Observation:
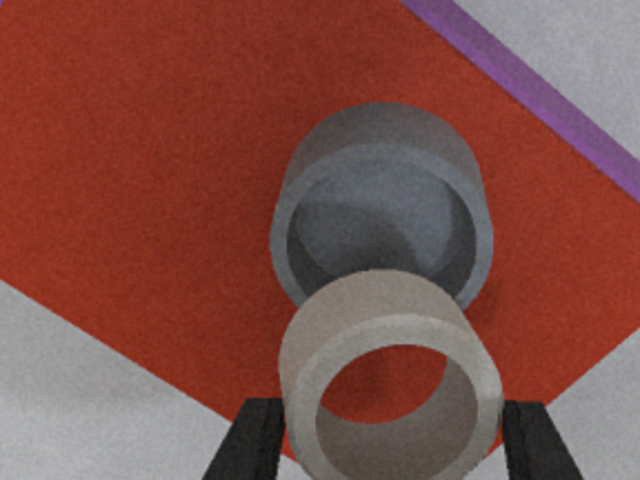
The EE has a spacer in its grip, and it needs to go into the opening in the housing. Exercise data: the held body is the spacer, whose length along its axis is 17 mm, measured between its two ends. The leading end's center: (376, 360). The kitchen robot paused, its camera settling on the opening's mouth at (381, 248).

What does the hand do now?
Tilt the spacer's tail end 10.2° to the left and 8.5° away from the viewer, pivoting on its leading end. Shift the spacer 0.99 cm toward the viewer. Then guide it straight in.

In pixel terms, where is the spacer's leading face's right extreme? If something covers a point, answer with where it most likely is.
(471, 356)

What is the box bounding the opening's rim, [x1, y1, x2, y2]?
[286, 159, 476, 328]

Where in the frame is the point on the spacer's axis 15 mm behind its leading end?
(394, 409)

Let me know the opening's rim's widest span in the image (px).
190 px

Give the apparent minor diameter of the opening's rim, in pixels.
168 px

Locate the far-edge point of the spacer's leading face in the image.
(376, 444)

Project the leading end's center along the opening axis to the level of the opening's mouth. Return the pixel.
(378, 299)

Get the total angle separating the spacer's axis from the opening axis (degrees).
13.3°
